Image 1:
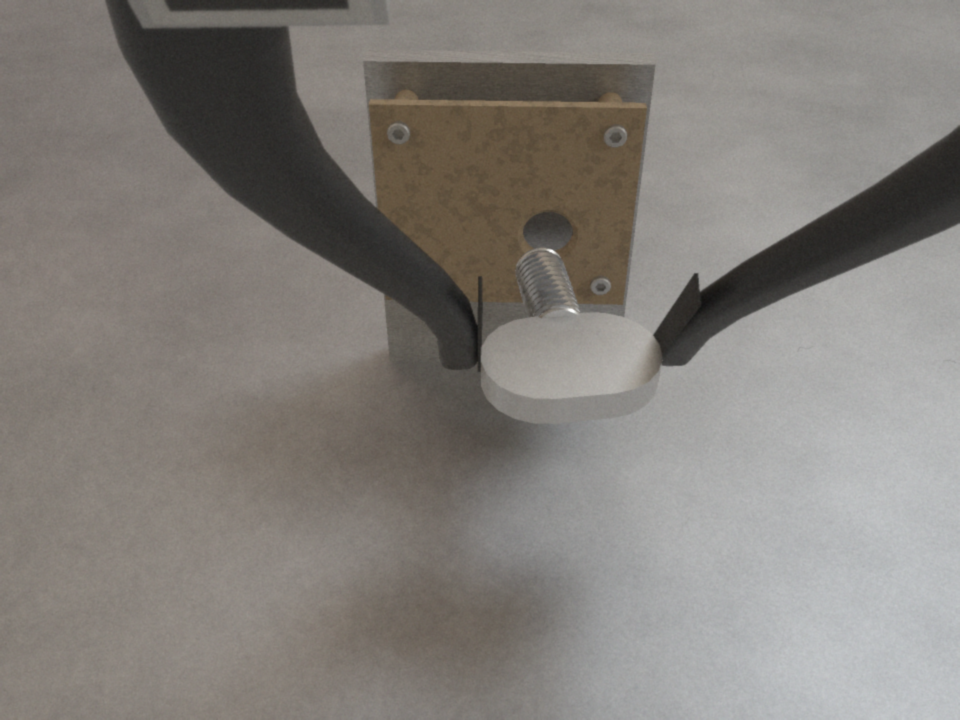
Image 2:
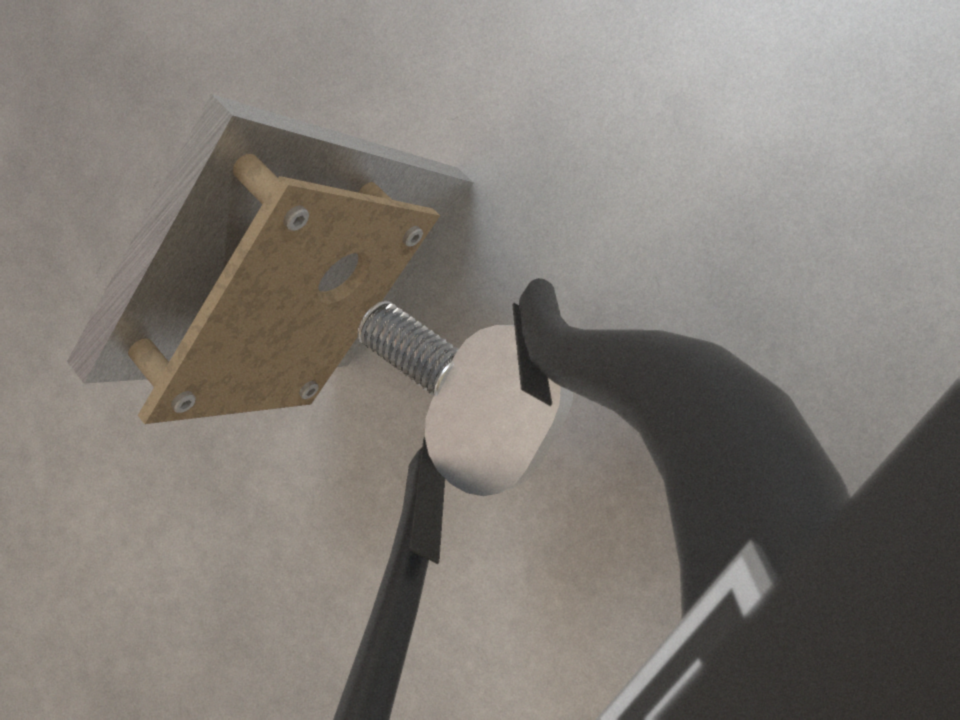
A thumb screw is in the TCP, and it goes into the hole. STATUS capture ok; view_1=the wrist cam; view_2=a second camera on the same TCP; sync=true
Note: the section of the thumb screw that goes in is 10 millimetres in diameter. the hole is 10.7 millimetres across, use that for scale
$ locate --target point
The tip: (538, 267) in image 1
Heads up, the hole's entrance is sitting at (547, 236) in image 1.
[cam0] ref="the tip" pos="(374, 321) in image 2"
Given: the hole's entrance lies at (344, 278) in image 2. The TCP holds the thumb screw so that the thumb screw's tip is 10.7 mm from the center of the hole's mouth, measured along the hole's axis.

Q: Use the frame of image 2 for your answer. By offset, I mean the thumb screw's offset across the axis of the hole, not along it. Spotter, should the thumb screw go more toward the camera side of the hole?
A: Yes

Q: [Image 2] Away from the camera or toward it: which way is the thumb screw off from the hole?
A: away

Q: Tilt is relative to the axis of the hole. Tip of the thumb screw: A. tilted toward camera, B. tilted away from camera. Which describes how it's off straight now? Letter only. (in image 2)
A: B

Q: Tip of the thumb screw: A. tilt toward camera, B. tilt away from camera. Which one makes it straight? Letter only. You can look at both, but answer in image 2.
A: A
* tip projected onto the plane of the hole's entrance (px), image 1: (538, 238)

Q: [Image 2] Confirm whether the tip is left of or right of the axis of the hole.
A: left
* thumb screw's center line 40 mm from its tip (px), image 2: (537, 438)
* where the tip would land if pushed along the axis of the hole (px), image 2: (340, 286)
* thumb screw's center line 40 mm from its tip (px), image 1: (581, 401)
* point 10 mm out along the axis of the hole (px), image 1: (548, 262)
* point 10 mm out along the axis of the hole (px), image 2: (375, 311)
